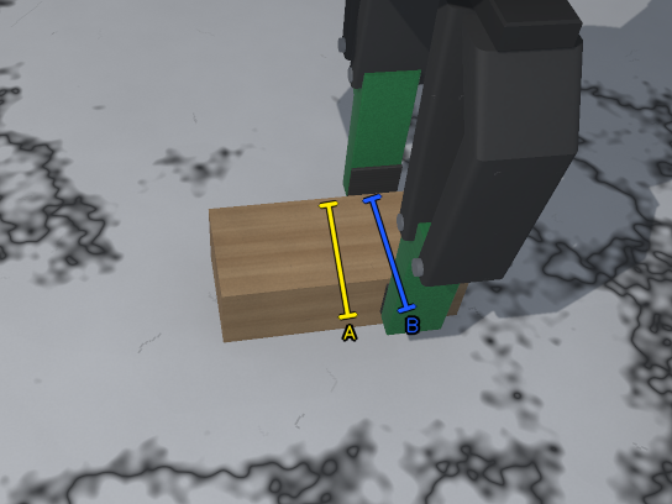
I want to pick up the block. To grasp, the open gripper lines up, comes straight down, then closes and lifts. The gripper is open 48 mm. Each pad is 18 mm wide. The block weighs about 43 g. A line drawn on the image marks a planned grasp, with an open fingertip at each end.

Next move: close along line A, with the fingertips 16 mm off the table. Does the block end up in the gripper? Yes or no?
Yes
